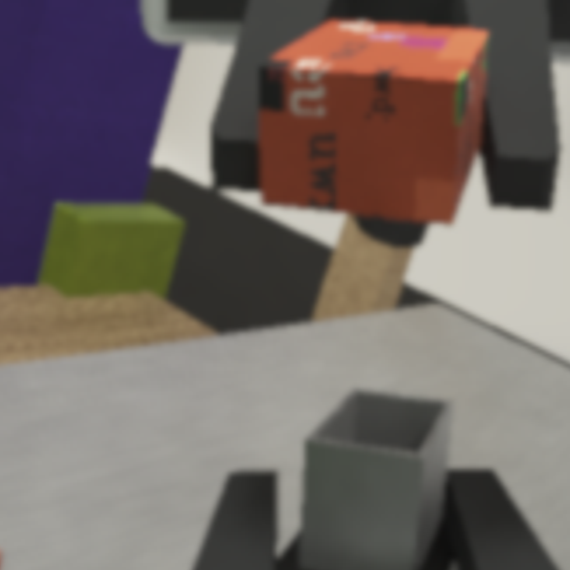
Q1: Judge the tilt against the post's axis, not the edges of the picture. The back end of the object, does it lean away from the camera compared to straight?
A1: No
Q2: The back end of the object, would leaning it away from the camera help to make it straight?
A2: Yes
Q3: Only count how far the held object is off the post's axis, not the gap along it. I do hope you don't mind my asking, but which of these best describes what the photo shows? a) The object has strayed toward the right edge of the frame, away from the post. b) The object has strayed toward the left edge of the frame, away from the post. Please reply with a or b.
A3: b
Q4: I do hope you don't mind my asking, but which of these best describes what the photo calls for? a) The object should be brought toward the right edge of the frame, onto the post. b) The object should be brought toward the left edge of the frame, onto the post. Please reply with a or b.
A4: a
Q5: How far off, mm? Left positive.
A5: 2.2 mm
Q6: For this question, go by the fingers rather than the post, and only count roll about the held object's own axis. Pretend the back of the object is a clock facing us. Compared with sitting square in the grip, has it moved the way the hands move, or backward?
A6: It has moved the way the hands move, 9°.
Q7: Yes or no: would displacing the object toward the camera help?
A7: No
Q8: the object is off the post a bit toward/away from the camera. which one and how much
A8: toward, 8.8 mm
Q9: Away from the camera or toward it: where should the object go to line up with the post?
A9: Away from it
